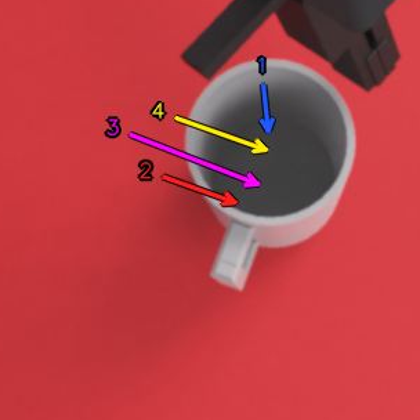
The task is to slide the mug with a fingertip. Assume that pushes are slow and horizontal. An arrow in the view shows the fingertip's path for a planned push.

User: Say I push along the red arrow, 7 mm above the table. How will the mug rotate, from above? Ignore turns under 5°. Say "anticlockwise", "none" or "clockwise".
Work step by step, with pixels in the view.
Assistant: The push goes from (163, 177) to (235, 202).
In the view, it goes mostly right.
The center of mass is at (268, 176). Projected to the push's height, it's at (269, 188).
The push's line passes below the center of mass.
Pushing right, below the center of mass, turns it counterclockwise.
Answer: anticlockwise
